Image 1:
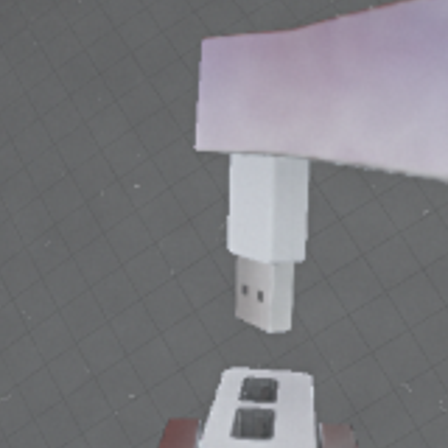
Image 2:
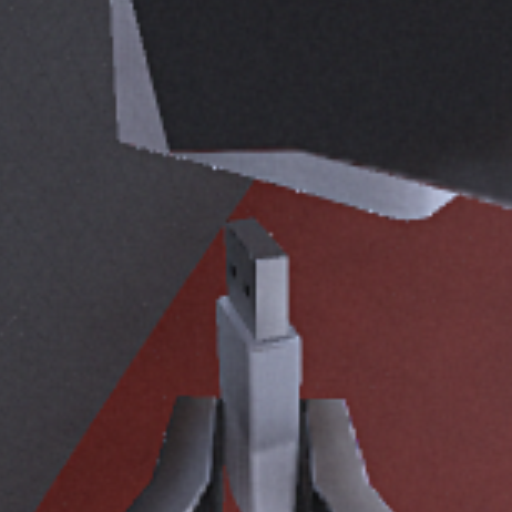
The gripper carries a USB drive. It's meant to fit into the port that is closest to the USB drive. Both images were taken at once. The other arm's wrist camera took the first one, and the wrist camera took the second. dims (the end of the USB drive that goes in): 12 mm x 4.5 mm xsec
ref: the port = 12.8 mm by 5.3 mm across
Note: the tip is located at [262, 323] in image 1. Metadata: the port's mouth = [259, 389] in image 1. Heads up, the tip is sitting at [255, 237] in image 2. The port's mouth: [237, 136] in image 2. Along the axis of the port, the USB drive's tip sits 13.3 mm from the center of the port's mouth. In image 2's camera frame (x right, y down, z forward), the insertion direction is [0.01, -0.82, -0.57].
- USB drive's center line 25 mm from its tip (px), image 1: [267, 181]
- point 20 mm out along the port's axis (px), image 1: [265, 283]
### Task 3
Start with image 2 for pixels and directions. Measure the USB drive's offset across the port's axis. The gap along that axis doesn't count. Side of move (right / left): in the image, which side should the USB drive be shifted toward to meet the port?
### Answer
Left
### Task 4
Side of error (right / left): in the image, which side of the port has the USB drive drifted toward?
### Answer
Right
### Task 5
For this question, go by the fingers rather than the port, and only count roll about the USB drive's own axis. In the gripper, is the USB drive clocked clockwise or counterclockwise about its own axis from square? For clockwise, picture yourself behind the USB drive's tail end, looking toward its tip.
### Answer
clockwise
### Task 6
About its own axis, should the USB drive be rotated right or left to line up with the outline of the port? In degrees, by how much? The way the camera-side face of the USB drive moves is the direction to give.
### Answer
right, 34 degrees
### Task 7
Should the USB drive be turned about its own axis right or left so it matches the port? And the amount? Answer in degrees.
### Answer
right, 34 degrees
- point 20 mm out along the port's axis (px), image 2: [238, 277]
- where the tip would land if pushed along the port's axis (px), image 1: [258, 394]
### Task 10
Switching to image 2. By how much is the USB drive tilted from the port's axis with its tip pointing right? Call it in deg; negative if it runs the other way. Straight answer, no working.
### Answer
-1
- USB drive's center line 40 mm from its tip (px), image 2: [259, 469]
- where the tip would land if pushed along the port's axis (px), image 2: [255, 140]
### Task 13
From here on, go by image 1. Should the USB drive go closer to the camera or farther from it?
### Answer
Farther
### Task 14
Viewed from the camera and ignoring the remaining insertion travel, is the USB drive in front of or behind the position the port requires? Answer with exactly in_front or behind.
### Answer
in_front
